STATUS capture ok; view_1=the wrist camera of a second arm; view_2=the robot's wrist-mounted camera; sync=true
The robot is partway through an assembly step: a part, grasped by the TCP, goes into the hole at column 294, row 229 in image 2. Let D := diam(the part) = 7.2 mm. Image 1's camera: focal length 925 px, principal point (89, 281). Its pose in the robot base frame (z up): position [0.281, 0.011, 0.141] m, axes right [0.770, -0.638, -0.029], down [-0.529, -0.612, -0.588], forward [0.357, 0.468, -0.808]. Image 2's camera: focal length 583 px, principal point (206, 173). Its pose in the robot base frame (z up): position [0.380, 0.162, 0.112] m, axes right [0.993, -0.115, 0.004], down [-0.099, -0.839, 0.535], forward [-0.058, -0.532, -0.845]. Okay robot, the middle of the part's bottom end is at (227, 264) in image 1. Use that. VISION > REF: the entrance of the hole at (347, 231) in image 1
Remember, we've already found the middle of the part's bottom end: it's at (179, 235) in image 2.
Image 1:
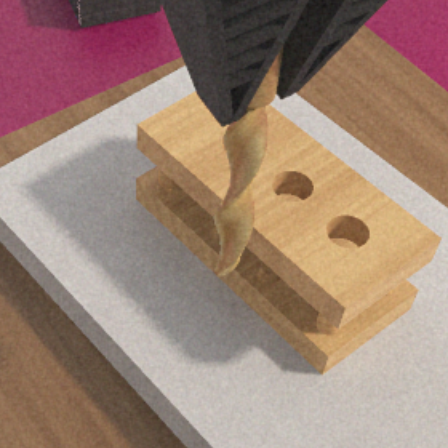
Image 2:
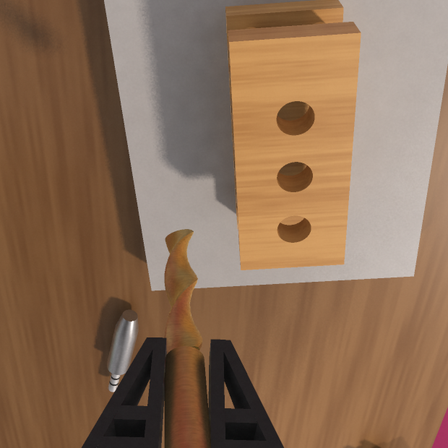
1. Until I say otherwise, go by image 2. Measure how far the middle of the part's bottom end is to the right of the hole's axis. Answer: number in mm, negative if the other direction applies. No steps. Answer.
-28.0
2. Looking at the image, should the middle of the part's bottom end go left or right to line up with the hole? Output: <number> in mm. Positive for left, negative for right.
-28.0
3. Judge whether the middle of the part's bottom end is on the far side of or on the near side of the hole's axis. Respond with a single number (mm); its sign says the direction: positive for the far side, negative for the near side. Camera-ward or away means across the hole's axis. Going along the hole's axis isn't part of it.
-6.0
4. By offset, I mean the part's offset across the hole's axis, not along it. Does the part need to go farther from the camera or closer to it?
Farther from the camera, by 6.0 mm.
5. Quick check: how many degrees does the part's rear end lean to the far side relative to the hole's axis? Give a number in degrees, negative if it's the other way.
-4
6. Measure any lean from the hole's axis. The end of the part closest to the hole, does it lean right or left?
It leans left.
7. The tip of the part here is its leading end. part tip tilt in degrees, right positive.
-4
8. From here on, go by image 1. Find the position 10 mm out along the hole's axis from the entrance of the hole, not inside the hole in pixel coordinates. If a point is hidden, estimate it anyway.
(358, 198)
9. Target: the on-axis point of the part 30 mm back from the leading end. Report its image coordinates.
(245, 139)
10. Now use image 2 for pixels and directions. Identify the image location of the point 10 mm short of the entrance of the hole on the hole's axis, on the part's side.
(299, 255)
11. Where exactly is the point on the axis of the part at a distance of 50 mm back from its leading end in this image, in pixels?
(186, 410)
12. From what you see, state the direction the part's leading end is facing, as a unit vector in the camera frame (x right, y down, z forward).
[-0.06, -0.48, 0.88]
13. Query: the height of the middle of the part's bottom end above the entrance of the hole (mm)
6.7 mm
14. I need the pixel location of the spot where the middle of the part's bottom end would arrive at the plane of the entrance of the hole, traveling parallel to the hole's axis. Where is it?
(180, 218)
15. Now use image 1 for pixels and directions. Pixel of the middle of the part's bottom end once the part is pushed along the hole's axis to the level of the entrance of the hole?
(224, 285)
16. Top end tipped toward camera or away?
away
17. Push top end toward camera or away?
toward
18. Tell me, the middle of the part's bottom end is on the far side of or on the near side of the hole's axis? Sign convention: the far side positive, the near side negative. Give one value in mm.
-19.8
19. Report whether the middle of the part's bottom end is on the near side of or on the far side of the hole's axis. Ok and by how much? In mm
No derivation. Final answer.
Near side, 19.8 mm
